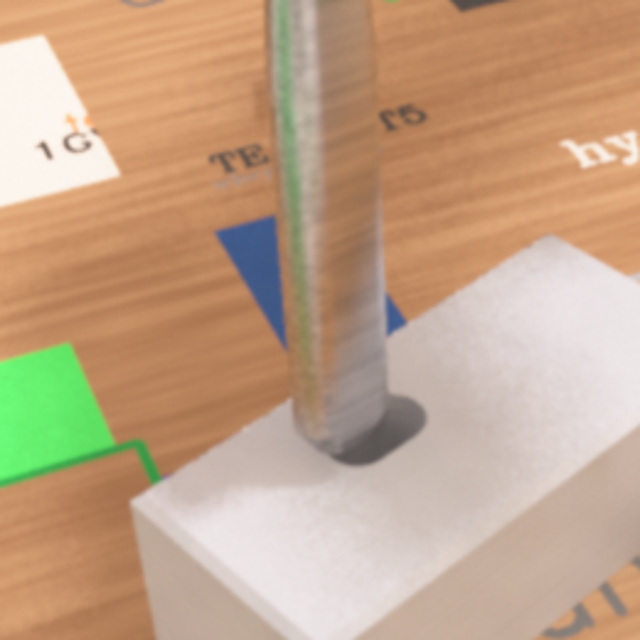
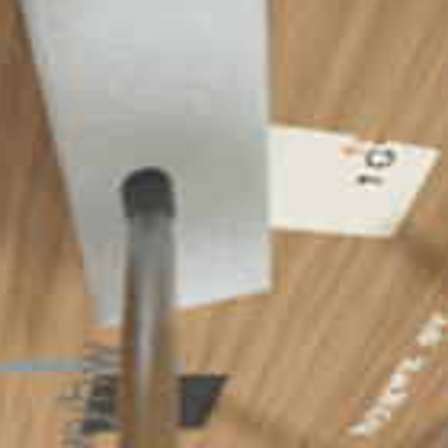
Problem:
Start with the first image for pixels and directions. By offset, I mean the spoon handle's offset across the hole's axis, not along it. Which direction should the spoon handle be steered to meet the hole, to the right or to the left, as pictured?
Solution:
It should be steered to the right.
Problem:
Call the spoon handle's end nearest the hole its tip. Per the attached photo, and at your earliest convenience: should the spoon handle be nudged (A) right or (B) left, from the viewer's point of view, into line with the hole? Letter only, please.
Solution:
A
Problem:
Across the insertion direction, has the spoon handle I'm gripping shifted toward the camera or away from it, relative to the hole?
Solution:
It has shifted toward the camera.
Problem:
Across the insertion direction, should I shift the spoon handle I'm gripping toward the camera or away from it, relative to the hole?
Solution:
I should shift it away from the camera.
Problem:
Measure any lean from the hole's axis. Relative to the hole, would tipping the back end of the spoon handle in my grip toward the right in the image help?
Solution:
Yes
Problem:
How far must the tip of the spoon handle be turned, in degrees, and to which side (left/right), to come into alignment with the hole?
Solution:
3 degrees, left
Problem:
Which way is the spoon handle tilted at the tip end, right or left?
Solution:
Right
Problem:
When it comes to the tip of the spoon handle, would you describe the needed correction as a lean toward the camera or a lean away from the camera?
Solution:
Away
